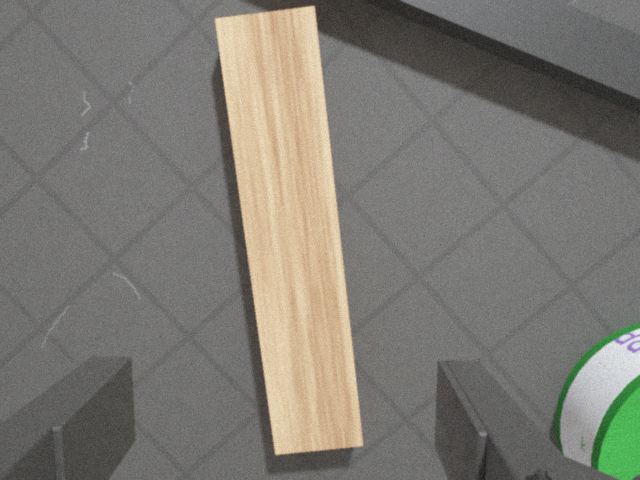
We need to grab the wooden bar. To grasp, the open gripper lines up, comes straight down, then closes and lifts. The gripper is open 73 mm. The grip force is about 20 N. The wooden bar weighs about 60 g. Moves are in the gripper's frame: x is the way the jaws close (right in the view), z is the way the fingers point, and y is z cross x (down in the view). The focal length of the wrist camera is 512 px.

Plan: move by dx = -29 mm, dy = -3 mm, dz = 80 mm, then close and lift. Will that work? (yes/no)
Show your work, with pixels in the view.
Open fingertips: (137, 298) and (320, 299)
Their height above the table: 8 mm
Way in: a finger hits the wooden bar at (321, 279).
Answer: no
